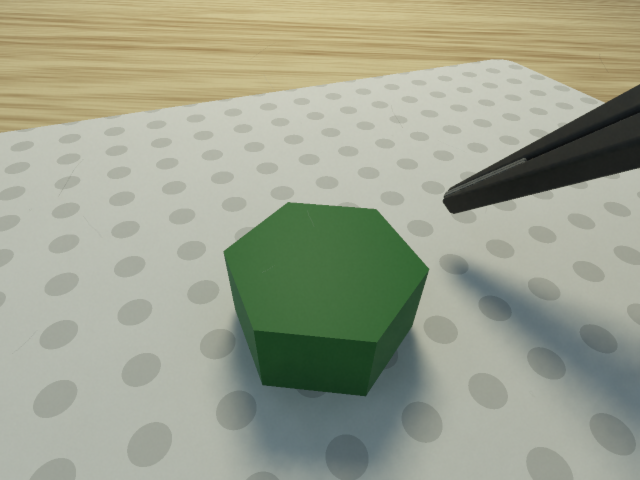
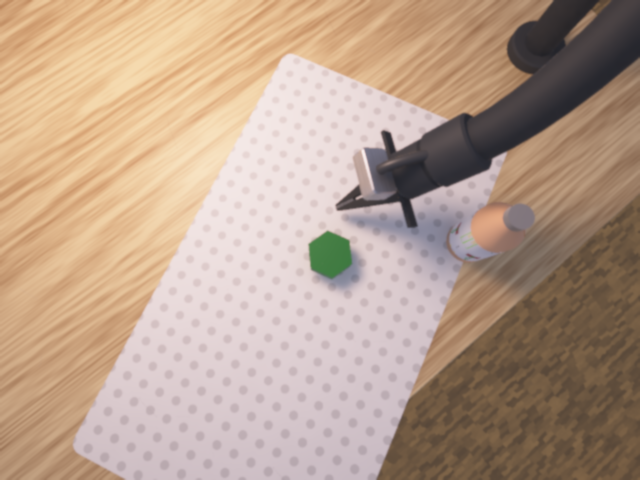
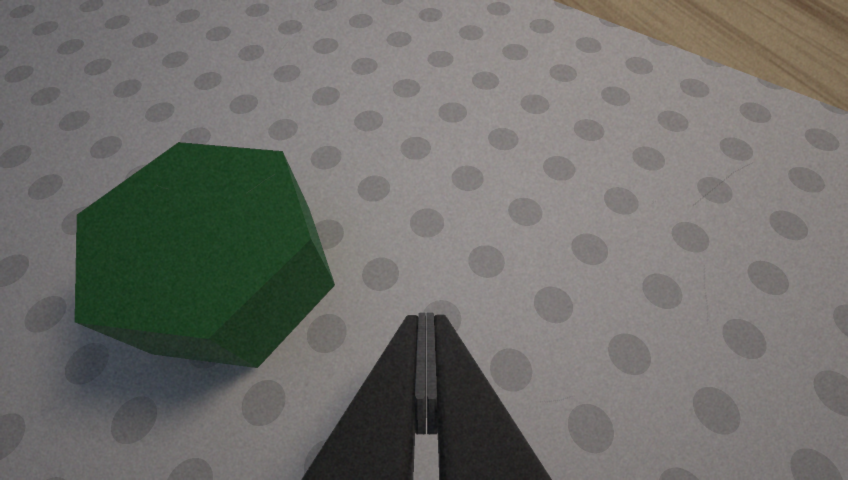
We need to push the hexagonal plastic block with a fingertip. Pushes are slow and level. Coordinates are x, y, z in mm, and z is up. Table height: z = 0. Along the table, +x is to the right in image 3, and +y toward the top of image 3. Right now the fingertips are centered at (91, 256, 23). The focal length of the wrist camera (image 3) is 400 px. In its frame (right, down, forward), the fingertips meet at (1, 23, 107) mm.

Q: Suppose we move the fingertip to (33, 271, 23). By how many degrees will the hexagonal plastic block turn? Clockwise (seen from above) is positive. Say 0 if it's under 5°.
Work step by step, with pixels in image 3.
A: The push goes from (426, 326) to (223, 278).
In image 3, it goes mostly left.
The center of mass is at (217, 253). Projected to the push's height, it's at (206, 241).
The push's line passes below the center of mass.
Pushing left, below the center of mass, turns it clockwise.
Answer: 14

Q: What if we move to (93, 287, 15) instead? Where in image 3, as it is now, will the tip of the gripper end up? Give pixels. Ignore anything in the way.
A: (433, 241)
